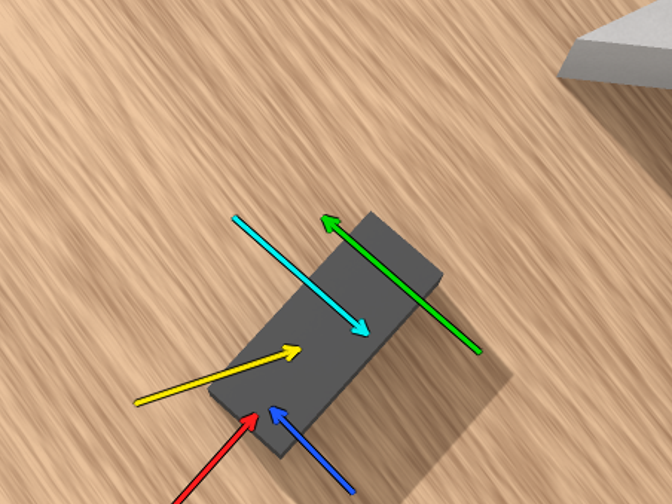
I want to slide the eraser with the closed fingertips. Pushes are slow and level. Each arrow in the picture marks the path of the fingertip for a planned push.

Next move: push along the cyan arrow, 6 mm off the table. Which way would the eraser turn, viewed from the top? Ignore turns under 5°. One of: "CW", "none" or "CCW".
CW
